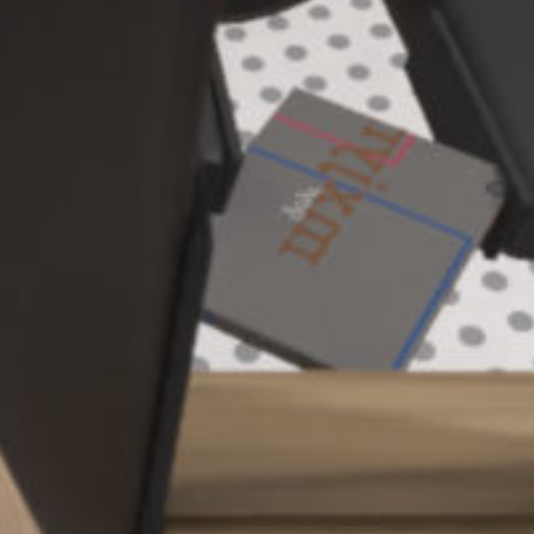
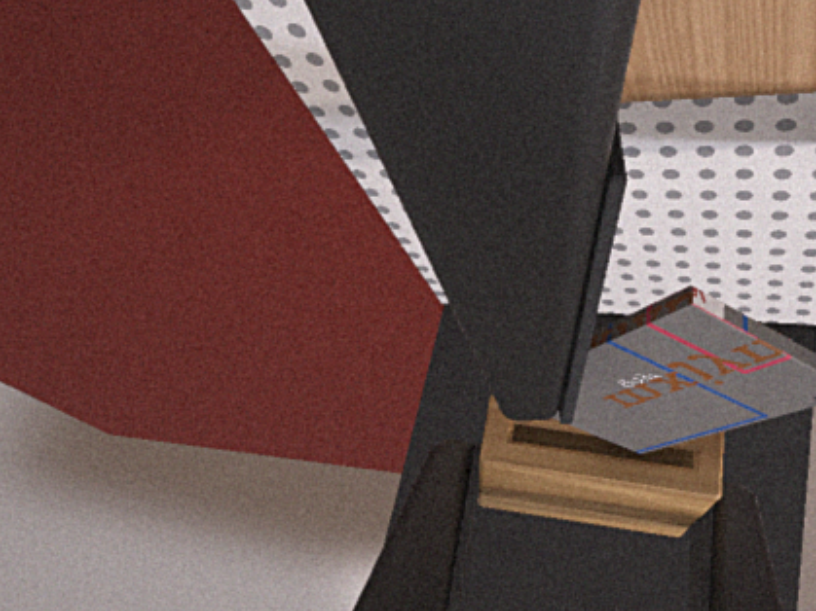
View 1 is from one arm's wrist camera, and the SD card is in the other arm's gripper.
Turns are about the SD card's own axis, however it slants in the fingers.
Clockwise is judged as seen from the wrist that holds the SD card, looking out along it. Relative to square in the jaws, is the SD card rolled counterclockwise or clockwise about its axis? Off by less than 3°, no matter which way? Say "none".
clockwise

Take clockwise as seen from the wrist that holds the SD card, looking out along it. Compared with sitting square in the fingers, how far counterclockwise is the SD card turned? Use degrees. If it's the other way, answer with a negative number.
-12

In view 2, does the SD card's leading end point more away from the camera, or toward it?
away
